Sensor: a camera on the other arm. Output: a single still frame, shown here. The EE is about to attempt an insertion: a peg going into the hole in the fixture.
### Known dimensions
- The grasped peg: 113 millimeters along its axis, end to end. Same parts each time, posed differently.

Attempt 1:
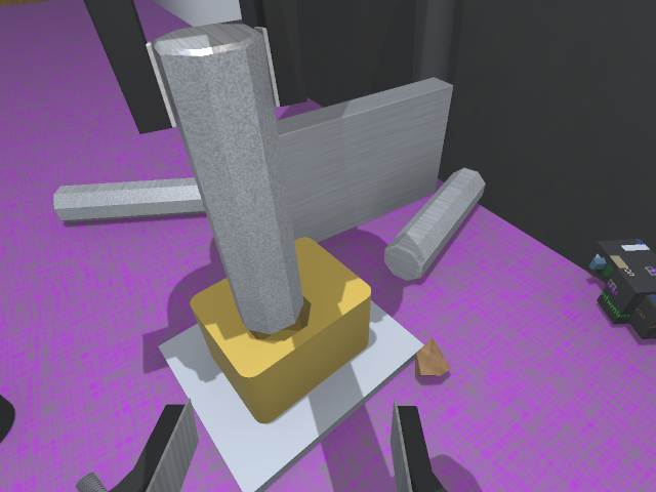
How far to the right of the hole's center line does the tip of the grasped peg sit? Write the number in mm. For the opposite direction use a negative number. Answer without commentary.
-2.3

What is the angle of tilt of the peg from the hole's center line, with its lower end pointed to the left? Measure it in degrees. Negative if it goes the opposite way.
-1

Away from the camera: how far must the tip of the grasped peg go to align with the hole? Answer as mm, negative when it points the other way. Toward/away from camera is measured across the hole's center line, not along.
1.9
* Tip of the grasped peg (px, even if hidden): [271, 309]

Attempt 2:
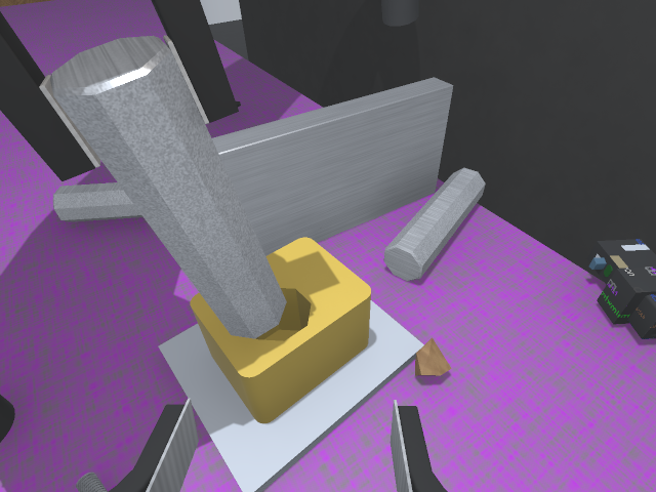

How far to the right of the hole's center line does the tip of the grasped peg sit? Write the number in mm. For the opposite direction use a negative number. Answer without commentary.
-9.5

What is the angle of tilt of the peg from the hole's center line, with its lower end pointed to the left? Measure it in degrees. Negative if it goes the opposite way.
-9

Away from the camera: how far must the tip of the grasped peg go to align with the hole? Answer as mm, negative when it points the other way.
1.4
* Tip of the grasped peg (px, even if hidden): [255, 310]

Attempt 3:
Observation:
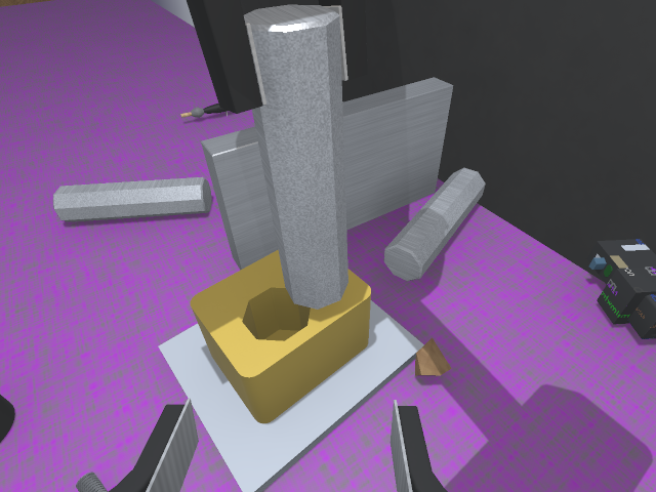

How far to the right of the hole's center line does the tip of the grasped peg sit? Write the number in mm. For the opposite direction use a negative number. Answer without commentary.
20.0

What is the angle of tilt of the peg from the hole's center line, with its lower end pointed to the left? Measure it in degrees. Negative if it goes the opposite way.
-1

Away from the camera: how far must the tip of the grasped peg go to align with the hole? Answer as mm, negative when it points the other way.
-5.3
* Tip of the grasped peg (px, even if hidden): [317, 286]

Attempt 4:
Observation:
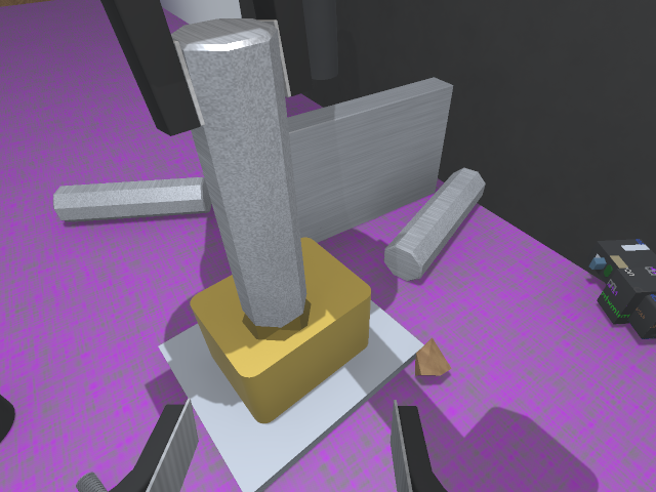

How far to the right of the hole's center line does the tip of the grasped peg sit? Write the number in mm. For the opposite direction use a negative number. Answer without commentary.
0.0

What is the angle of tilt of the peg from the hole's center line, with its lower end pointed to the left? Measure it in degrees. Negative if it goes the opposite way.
0

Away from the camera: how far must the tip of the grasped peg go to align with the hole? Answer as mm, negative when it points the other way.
0.0
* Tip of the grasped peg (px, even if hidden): [275, 303]

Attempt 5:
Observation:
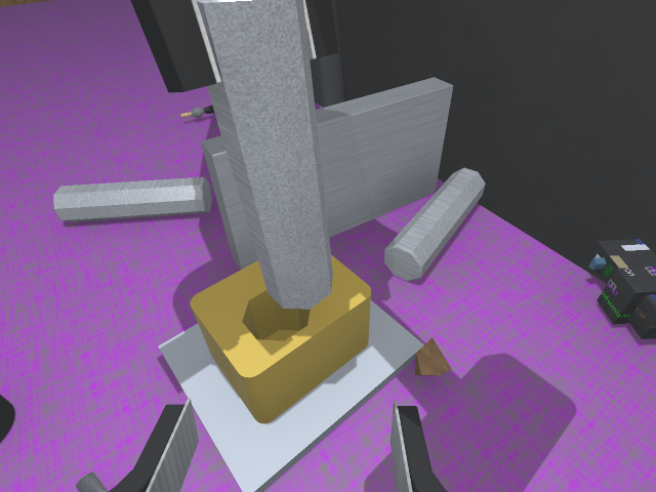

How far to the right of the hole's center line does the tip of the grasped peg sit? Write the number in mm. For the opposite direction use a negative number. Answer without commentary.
12.6

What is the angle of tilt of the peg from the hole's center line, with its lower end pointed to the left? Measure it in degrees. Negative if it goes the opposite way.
-3
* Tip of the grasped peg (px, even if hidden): [301, 284]

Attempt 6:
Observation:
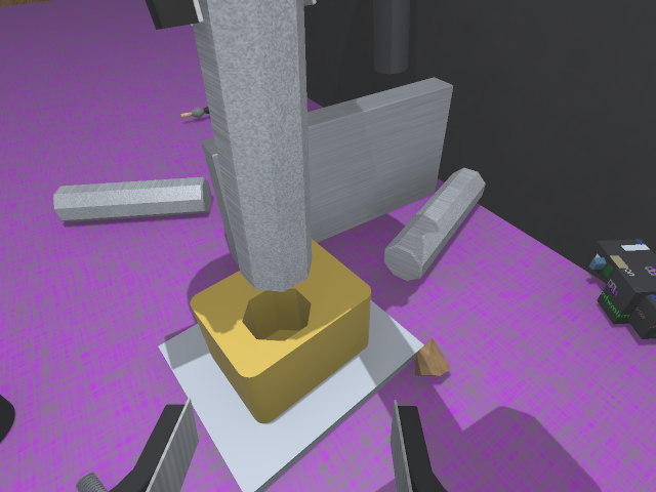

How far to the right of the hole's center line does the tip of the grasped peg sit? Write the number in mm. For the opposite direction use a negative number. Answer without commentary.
3.4

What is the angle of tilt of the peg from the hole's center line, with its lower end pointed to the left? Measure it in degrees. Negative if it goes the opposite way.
3

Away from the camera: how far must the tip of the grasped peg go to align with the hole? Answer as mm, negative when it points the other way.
2.4
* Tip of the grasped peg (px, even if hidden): [277, 268]
